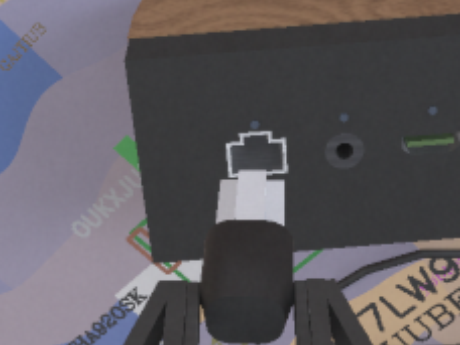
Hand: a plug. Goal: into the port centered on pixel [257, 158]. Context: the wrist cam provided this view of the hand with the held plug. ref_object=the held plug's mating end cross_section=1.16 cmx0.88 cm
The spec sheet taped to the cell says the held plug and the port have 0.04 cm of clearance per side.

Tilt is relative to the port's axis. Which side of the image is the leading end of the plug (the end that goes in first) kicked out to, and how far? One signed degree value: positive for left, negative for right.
-6°

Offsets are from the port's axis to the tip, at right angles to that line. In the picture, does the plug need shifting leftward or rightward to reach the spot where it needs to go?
It needs shifting rightward.

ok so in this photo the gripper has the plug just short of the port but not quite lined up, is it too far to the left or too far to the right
too far to the left

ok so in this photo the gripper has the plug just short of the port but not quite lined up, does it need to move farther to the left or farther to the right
farther to the right

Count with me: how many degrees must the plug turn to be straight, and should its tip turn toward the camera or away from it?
9 degrees, away from the camera.

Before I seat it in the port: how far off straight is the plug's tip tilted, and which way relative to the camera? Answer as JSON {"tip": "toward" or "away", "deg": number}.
{"tip": "toward", "deg": 9}

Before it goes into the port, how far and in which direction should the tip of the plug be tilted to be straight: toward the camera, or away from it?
9° away from the camera

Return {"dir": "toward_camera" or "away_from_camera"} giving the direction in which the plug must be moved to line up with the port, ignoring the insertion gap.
{"dir": "away_from_camera"}

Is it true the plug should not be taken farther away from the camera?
No

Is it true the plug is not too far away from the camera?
Yes
